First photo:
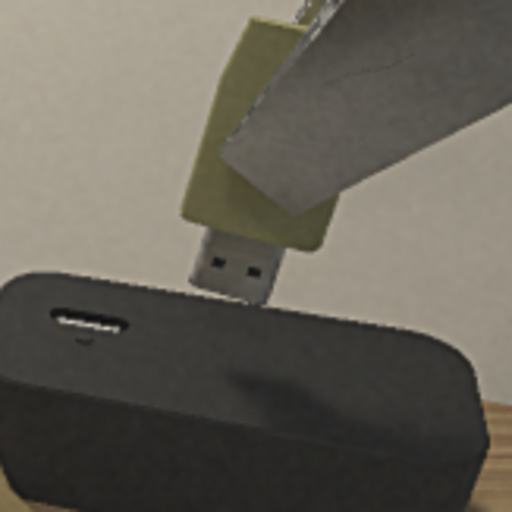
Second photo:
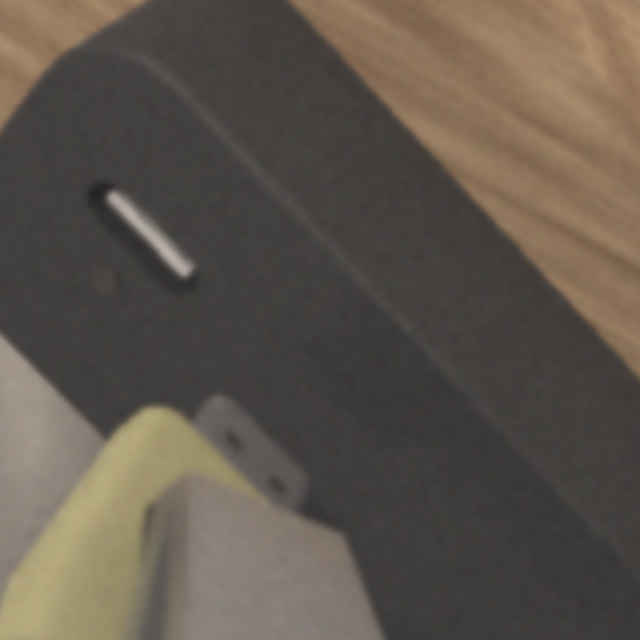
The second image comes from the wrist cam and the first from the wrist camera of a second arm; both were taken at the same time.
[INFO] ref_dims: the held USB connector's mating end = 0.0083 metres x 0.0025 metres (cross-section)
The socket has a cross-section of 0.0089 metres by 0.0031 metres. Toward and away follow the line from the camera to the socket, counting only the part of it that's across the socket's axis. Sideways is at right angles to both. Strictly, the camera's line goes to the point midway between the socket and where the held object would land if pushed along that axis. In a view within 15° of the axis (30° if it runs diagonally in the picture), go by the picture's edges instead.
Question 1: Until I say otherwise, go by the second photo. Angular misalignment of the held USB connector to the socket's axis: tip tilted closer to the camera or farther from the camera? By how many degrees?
11 degrees farther
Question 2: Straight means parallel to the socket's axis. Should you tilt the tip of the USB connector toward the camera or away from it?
toward
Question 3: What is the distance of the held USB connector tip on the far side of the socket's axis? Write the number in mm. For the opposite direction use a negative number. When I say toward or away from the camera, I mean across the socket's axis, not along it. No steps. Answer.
-0.2
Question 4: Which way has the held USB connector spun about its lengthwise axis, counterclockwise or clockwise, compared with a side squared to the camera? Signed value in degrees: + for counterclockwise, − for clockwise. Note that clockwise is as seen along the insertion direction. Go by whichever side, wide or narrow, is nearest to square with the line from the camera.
-19
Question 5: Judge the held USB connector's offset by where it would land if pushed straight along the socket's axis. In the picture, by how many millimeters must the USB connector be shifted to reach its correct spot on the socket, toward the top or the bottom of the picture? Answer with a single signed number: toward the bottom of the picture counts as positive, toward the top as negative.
-13.6 mm
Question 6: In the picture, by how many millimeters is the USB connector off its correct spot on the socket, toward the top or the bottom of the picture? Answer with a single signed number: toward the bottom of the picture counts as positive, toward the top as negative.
+13.6 mm
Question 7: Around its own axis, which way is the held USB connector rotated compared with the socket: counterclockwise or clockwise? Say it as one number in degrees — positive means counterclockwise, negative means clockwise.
-4
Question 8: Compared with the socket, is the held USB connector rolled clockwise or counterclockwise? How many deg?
4 degrees clockwise
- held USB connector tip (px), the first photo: [227, 293]
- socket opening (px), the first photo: [89, 319]
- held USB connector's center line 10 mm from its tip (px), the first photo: [256, 204]
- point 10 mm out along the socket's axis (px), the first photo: [102, 239]
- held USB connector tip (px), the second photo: [257, 447]
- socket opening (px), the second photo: [142, 239]
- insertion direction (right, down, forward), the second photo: [0.39, -0.54, 0.74]
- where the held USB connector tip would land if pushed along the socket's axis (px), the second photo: [300, 398]
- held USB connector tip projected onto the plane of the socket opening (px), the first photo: [216, 340]
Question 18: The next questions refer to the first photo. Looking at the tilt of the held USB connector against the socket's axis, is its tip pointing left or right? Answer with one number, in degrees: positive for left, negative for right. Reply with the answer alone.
6
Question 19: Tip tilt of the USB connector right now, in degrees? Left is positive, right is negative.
+6°
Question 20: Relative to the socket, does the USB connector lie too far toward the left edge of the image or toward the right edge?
It lies too far toward the right edge.
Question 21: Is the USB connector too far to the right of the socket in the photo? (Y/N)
Y
